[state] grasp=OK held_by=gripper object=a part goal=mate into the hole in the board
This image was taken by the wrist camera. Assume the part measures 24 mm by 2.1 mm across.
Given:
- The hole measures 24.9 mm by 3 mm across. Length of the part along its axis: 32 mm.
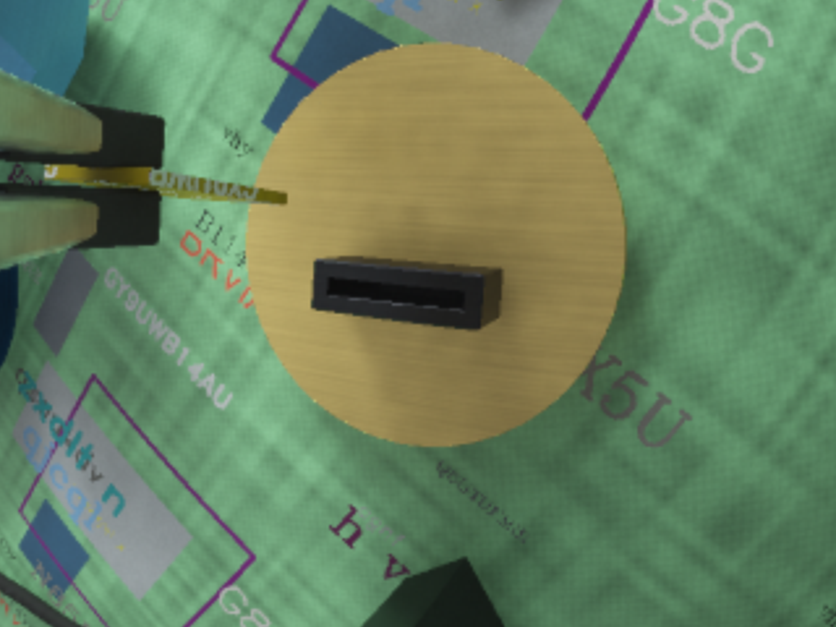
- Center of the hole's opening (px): (392, 293)
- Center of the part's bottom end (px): (232, 196)
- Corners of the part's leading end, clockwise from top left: (183, 187), (288, 193), (287, 205), (182, 198)
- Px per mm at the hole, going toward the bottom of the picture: 5.9
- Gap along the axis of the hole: 8.0 mm
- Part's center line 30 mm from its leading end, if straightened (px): (109, 187)
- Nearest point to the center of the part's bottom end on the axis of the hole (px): (373, 298)
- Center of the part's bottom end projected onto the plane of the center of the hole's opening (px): (256, 197)
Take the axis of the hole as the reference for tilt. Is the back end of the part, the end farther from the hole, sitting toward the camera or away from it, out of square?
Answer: Away from it
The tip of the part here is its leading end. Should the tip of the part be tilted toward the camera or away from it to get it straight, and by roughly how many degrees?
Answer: Away from the camera, 3°
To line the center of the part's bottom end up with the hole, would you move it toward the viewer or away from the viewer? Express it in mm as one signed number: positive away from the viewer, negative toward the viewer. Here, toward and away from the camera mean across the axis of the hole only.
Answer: -26.1
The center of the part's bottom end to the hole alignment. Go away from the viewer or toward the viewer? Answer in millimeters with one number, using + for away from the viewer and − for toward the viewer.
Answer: -26.1
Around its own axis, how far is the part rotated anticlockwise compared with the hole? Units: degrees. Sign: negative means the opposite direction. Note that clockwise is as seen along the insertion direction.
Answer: 0
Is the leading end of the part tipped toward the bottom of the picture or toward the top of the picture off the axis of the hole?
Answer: Down
